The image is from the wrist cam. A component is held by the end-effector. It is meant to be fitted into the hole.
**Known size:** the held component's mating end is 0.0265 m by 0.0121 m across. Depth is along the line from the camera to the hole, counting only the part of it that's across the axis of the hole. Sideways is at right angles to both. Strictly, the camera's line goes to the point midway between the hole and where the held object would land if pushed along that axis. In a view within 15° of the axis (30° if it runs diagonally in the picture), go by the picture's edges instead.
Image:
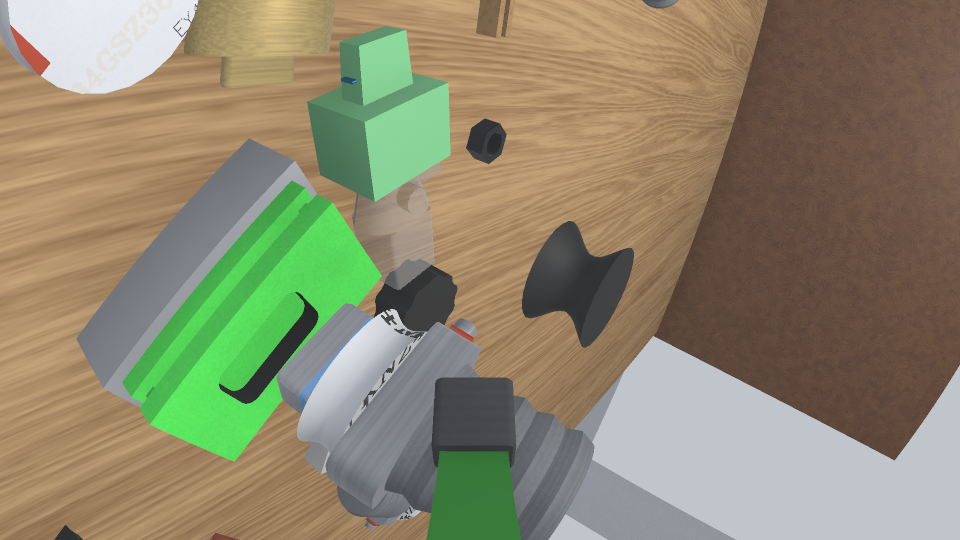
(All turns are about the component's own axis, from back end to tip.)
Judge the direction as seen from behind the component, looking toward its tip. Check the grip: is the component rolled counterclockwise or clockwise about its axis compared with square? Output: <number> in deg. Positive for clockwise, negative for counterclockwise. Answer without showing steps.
-2
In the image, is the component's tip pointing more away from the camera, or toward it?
away
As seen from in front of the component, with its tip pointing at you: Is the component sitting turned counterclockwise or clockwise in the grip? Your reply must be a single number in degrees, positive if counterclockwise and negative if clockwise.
-2
